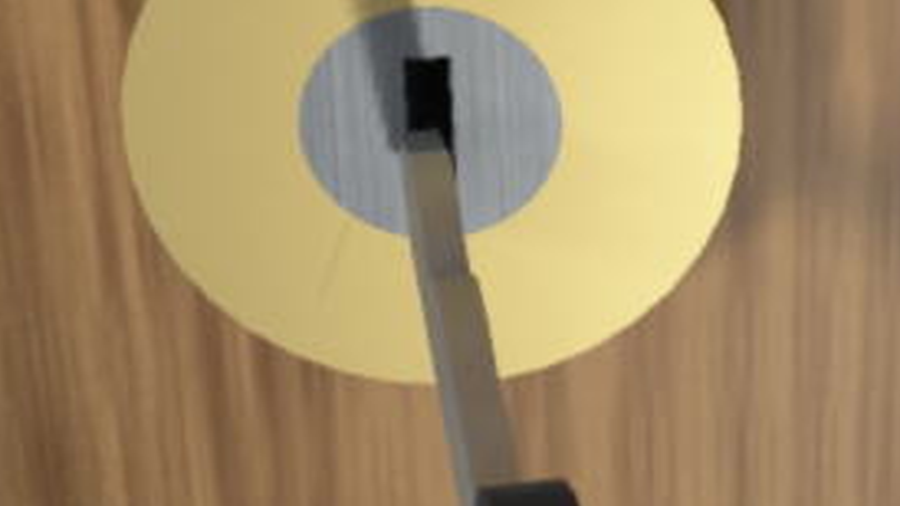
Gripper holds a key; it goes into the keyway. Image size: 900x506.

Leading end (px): (419, 150)
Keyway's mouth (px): (430, 125)
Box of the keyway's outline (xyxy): [402, 55, 457, 192]
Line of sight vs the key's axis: 29 deg
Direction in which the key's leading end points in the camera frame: [-0.11, -0.36, 0.92]
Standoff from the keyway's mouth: 1.2 mm
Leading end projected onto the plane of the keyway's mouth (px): (420, 138)
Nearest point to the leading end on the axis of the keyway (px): (429, 137)

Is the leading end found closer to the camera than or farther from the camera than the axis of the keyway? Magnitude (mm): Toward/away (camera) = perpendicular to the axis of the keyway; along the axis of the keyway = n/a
Farther, 0.8 mm

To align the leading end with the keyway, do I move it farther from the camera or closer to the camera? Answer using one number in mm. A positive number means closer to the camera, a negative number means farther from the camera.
0.8

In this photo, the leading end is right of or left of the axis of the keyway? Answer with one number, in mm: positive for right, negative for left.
-0.4

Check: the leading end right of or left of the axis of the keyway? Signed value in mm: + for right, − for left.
-0.4

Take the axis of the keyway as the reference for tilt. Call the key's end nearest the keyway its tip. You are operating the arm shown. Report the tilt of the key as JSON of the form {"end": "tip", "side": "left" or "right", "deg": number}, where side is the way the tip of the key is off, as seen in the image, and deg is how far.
{"end": "tip", "side": "left", "deg": 8}

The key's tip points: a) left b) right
a

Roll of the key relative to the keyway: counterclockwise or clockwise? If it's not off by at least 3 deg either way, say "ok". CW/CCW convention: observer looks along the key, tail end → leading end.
ok

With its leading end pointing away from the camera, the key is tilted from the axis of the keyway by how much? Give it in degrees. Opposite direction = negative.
2

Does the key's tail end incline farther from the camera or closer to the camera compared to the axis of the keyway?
Closer
